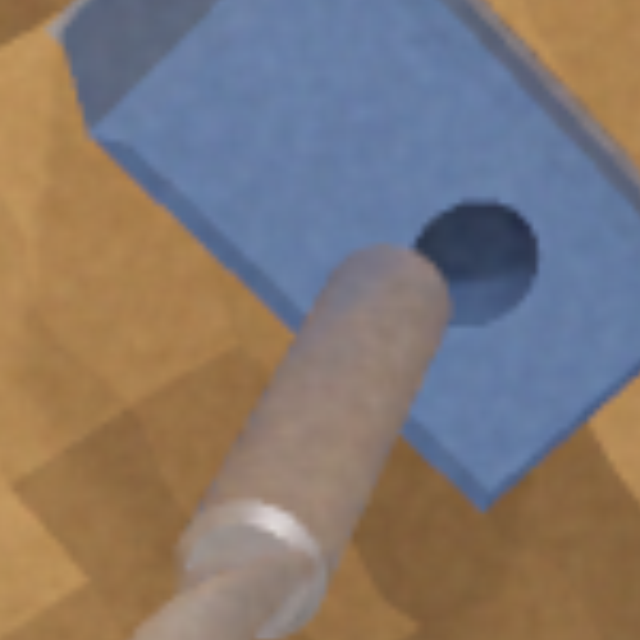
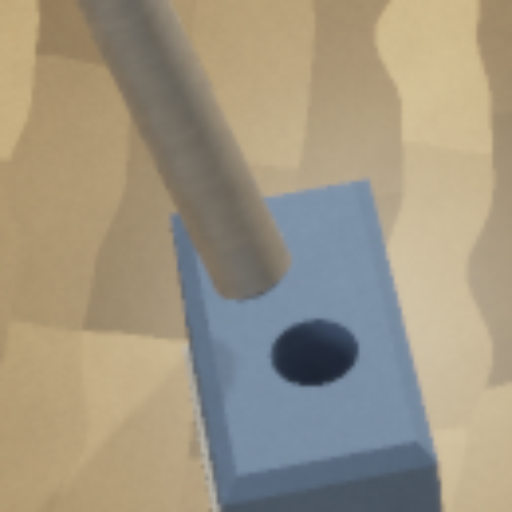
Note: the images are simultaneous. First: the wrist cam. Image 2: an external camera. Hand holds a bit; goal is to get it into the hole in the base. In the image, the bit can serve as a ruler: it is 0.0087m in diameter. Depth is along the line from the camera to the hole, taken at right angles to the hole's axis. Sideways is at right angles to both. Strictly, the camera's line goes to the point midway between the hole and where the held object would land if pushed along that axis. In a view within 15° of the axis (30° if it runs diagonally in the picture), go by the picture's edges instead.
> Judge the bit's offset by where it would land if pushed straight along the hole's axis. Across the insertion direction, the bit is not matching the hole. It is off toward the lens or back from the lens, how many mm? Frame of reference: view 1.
Toward the lens, 3.9 mm.
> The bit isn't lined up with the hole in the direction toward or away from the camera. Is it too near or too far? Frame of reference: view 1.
Too near
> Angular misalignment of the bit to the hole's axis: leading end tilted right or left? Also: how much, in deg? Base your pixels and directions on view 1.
Right, 19°
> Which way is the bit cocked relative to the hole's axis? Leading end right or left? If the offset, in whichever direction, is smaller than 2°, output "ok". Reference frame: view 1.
Right
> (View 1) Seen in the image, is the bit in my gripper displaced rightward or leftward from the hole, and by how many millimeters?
Leftward, 6.1 mm
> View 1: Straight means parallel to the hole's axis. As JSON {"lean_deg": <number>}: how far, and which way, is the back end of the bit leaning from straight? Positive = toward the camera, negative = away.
{"lean_deg": 11}
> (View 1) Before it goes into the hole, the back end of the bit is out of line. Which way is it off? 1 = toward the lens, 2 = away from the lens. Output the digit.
1
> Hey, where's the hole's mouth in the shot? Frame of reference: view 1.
(473, 265)
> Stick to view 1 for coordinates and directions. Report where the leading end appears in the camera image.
(388, 301)
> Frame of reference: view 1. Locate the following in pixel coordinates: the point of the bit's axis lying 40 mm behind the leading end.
(248, 574)
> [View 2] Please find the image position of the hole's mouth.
(314, 352)
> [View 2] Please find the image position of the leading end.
(256, 279)
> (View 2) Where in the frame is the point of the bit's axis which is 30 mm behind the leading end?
(146, 48)
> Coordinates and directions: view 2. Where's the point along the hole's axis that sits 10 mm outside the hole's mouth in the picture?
(306, 287)
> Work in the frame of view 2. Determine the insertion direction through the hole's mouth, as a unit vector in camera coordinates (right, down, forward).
[0.03, 0.79, 0.62]
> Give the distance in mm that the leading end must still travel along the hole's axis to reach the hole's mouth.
6.8 mm
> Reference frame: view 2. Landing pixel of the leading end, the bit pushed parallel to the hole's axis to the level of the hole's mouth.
(262, 323)
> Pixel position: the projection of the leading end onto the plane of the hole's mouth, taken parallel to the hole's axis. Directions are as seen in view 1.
(370, 262)
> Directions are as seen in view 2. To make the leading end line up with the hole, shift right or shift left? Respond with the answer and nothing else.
Right
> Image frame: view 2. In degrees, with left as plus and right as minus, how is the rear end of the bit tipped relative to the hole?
+16°
